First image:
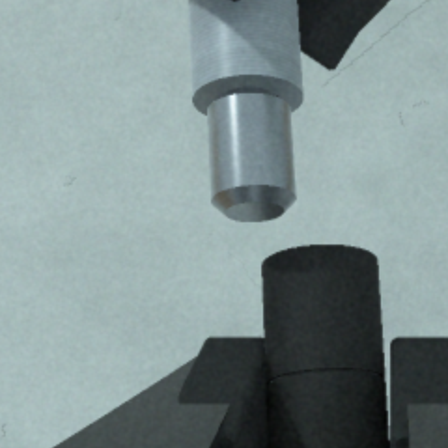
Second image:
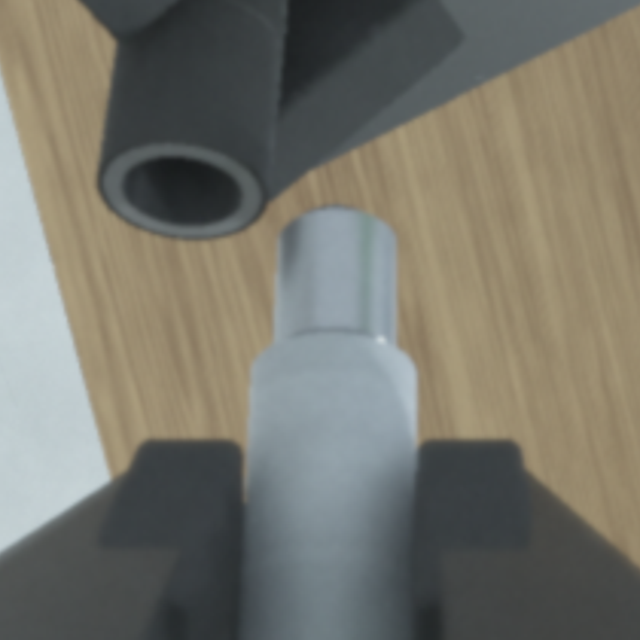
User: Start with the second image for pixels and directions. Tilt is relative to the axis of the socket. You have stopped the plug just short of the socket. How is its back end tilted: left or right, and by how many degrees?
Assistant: Right, 2°
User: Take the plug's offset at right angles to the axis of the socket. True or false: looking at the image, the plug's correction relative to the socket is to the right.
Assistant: False
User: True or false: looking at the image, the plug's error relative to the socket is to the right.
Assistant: True
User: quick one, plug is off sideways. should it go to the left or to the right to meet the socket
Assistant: to the left
